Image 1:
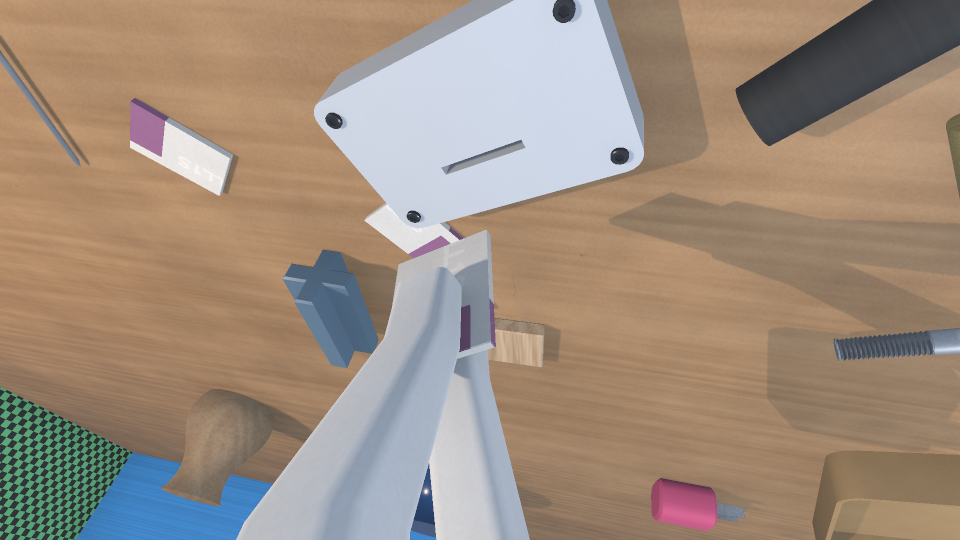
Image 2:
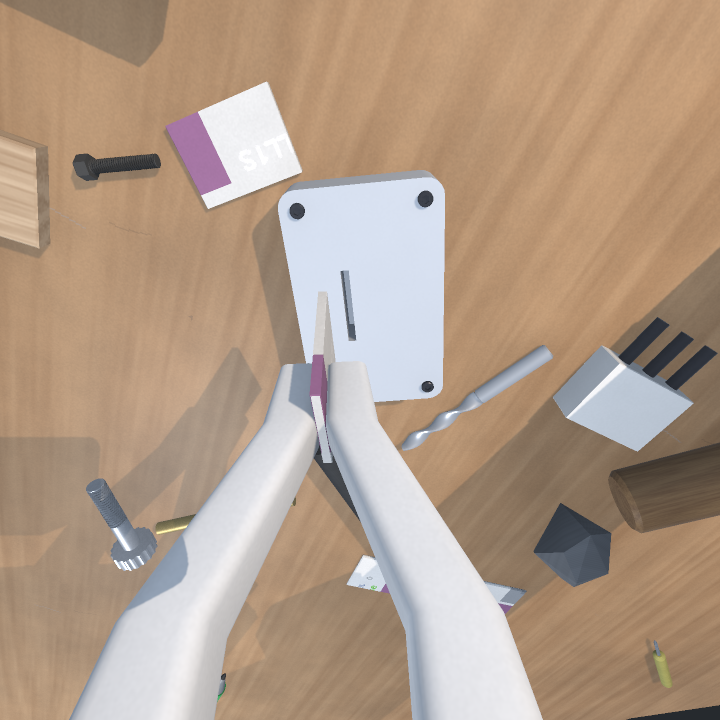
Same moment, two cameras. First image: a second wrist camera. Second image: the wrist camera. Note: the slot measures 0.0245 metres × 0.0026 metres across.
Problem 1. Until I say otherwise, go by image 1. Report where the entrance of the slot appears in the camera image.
(481, 158)

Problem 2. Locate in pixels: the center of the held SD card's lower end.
(443, 249)

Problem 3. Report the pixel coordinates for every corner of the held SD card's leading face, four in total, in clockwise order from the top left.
(398, 263), (486, 228), (490, 235), (403, 269)

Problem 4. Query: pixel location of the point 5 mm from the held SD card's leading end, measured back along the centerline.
(442, 264)

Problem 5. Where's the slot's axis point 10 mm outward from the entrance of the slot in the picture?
(473, 183)

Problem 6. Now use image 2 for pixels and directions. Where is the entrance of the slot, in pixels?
(348, 307)

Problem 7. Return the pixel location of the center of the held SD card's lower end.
(327, 328)

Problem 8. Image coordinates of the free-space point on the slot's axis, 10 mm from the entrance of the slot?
(347, 321)

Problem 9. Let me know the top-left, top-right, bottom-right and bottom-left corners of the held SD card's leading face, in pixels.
(318, 291), (327, 290), (335, 361), (328, 361)

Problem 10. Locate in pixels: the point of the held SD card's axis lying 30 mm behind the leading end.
(322, 424)

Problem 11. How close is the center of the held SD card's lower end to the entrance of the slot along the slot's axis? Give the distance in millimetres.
27.1 mm

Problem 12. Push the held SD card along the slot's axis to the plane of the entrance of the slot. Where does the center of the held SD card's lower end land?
(333, 289)

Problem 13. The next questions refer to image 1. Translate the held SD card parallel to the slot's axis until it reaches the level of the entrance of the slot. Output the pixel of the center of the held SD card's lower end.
(468, 176)

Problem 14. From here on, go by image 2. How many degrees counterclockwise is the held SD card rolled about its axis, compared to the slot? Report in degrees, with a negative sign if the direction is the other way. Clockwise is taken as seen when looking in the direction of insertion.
-3

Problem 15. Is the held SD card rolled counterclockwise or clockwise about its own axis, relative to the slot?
clockwise

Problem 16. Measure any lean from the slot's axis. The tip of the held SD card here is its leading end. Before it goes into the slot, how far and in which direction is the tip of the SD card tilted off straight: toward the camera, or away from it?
14° toward the camera

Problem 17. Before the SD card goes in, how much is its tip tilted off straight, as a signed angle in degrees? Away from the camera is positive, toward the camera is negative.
-14°

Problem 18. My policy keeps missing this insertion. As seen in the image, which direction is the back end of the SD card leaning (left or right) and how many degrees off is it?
Right, 3 degrees

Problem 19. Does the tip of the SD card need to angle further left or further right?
Further right

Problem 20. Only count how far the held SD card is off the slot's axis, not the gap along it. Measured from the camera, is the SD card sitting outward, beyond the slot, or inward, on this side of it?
Inward

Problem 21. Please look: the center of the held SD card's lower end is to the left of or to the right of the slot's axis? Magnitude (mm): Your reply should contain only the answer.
left, 5.3 mm

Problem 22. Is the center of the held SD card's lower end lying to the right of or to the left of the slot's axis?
left

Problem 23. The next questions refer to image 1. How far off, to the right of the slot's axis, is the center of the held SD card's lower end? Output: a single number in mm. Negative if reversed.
-1.8

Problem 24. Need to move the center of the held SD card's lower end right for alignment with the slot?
yes
